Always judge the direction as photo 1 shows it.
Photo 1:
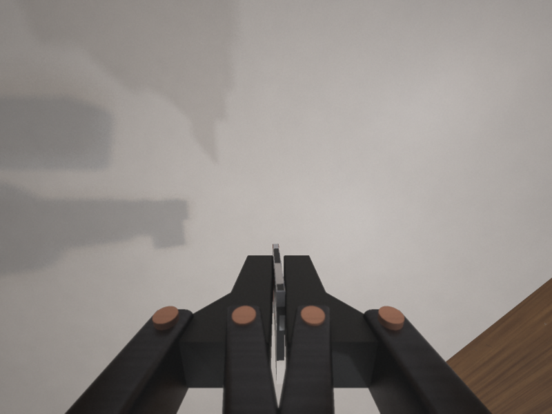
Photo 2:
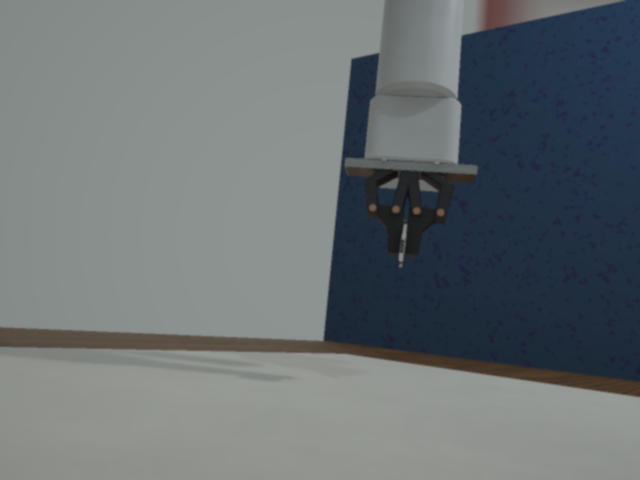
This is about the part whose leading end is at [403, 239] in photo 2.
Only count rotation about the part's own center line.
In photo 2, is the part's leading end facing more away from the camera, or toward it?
toward
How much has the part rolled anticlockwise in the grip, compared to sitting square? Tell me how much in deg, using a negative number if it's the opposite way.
+4
